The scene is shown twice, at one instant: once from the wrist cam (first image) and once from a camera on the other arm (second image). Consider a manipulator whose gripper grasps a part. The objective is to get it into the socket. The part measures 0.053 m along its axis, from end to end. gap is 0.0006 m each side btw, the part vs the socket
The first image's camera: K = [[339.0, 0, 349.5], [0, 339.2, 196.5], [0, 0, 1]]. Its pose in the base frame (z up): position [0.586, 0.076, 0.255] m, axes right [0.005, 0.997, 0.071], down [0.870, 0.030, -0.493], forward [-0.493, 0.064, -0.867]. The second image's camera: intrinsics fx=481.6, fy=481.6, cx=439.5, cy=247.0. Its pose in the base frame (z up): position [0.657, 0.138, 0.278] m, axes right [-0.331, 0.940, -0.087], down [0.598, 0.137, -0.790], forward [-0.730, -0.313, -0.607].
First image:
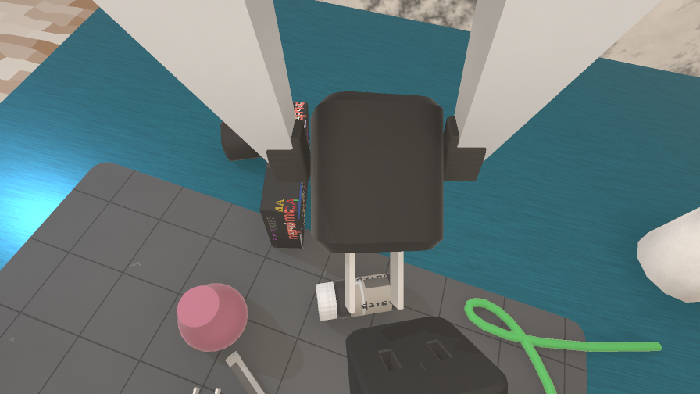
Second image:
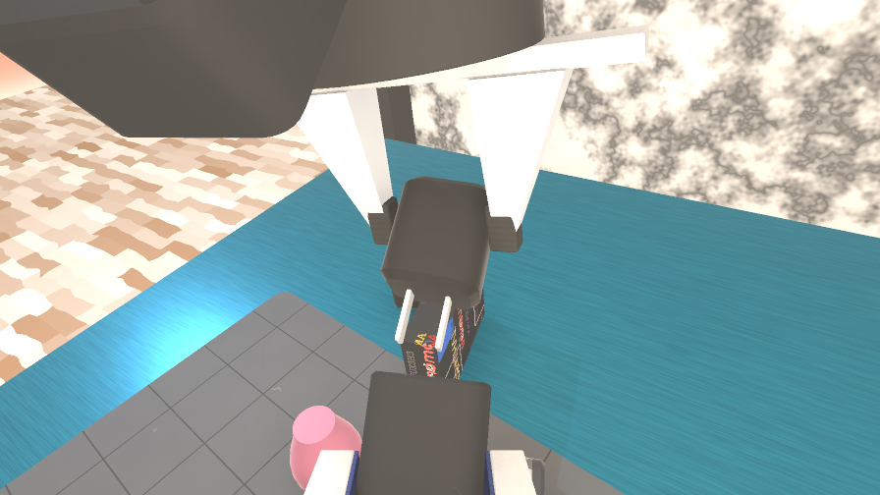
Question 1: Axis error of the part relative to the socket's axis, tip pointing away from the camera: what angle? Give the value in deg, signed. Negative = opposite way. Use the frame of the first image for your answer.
-6.7
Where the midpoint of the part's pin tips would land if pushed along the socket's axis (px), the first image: x=376, y=340

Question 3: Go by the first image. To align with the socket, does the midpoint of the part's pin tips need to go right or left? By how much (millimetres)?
9.4 mm right

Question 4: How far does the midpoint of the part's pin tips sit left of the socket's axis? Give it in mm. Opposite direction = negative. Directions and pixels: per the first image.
9.4

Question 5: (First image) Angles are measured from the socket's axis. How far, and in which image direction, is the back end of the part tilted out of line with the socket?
4.0° to the right

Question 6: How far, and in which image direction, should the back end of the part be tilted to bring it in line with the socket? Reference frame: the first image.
4.0° to the left
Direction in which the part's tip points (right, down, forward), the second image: [-0.21, 0.92, -0.34]
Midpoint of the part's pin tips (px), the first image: x=373, y=308

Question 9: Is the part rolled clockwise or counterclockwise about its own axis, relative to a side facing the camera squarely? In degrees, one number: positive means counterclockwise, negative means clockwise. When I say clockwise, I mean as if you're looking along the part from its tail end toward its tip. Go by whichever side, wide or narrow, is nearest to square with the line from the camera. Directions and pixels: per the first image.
16.0
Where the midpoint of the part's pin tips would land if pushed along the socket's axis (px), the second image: x=414, y=375

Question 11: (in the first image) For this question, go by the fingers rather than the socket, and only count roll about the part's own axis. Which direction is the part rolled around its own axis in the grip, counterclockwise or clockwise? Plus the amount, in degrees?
16.0° counterclockwise
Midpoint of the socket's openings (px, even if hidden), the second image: x=433, y=377

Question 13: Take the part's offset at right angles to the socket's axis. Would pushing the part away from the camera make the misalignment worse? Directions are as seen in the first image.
Yes
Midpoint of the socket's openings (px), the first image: x=414, y=354
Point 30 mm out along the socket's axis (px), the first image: x=406, y=233
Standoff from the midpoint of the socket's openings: 9.0 mm
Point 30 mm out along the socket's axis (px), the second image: x=443, y=275
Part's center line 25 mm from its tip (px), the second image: x=435, y=271
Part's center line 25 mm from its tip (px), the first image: x=373, y=213
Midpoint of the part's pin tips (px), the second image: x=418, y=346
